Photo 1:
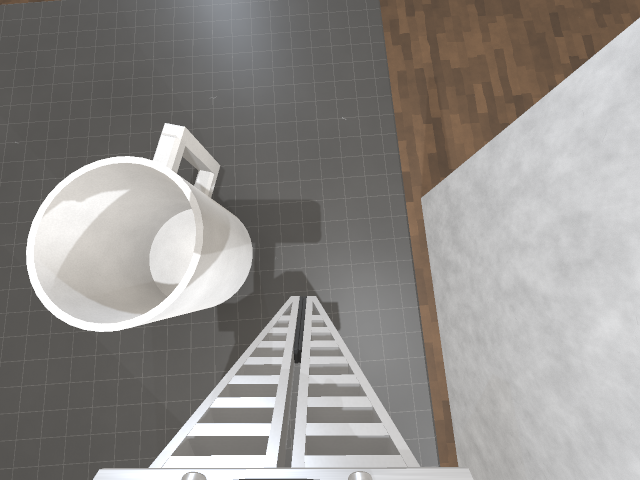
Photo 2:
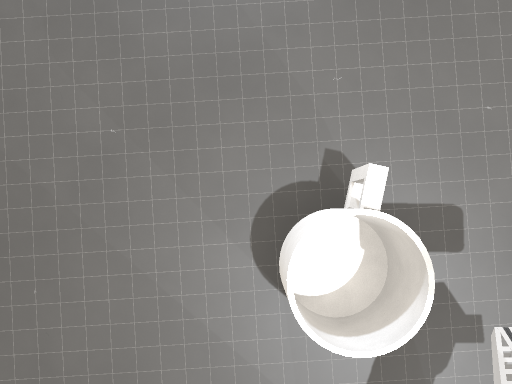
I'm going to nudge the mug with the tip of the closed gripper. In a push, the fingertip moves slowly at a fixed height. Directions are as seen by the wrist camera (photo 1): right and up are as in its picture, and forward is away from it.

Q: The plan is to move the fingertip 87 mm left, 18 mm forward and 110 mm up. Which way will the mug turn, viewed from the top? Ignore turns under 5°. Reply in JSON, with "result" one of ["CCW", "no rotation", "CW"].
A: {"result": "CCW"}
